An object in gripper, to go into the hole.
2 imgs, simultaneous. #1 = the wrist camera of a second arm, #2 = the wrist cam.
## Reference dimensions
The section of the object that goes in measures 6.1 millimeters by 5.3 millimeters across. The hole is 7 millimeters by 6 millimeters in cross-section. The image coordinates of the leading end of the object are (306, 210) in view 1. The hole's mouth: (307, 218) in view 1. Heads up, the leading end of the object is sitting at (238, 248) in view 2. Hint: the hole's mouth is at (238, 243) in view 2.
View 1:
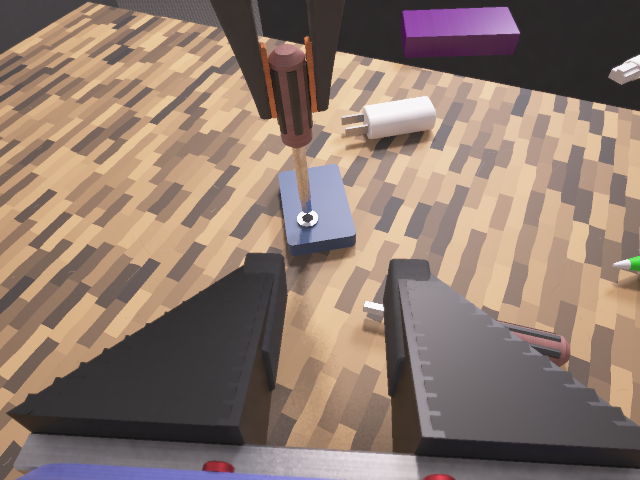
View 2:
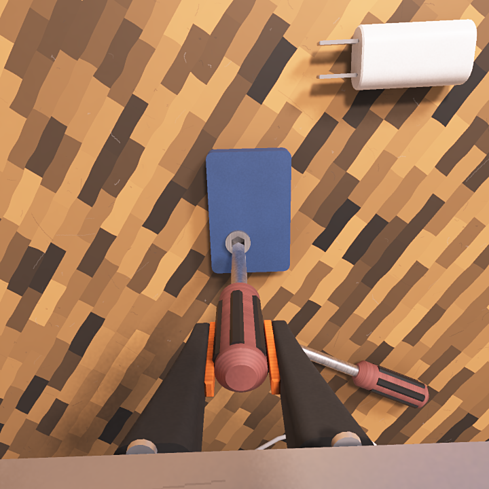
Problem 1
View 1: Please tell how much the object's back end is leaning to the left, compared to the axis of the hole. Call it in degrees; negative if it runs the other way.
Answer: 0
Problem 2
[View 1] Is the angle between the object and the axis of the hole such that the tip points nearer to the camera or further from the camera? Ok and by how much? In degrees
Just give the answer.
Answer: 0°
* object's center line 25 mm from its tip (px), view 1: (302, 177)
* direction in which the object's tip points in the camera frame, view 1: [0.06, 0.60, 0.80]
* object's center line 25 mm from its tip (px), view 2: (238, 271)
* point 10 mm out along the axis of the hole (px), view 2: (238, 251)
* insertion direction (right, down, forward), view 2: [-0.02, -0.35, 0.93]
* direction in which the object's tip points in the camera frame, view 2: [-0.02, -0.36, 0.93]
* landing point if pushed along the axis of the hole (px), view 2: (238, 243)
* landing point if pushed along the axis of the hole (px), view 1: (307, 217)
